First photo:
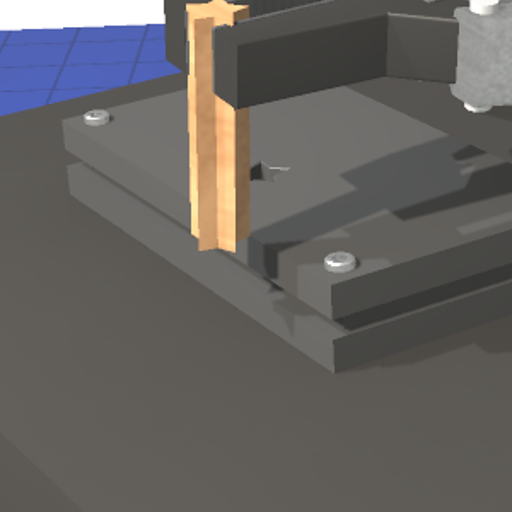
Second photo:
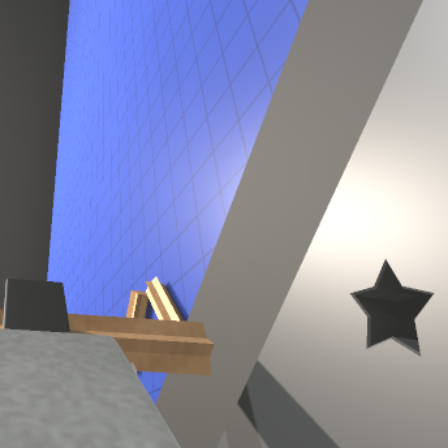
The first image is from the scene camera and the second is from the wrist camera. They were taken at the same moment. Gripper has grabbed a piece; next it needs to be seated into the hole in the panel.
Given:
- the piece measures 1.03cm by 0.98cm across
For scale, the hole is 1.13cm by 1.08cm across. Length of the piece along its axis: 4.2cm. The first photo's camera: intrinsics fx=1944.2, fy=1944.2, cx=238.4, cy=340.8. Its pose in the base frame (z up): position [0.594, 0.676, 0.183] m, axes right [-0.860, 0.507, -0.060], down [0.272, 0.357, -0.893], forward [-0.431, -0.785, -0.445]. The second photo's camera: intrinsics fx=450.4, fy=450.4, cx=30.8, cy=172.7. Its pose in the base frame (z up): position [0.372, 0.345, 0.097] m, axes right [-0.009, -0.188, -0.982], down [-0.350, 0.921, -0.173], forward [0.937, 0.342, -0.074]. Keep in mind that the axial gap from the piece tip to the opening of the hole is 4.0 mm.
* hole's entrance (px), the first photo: [258, 172]
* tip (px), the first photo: [219, 239]
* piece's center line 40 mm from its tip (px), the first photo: [216, 23]
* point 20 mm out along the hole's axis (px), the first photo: [252, 73]
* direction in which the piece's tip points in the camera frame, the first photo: [0.01, 0.85, 0.53]
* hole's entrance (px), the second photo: [389, 309]
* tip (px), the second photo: [203, 350]
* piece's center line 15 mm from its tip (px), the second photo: [131, 345]
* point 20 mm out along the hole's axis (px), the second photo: [240, 284]
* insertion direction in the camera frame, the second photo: [0.98, 0.17, 0.07]
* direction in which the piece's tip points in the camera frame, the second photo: [1.00, 0.08, 0.04]
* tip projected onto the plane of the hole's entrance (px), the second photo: [222, 352]
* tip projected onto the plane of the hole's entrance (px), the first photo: [221, 260]
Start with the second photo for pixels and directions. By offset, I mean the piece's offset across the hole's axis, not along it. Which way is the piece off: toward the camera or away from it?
Away from the camera, 39.8 mm.
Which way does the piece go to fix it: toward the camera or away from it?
Toward the camera, 39.8 mm.
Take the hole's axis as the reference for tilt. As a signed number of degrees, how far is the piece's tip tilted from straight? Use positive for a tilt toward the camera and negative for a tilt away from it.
+3.6°
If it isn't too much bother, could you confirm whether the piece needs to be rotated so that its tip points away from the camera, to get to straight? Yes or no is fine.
Yes
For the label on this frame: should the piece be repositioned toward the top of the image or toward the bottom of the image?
Top
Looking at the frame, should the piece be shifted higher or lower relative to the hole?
Higher
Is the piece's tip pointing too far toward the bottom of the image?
No
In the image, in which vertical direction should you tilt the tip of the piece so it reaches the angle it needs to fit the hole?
Down
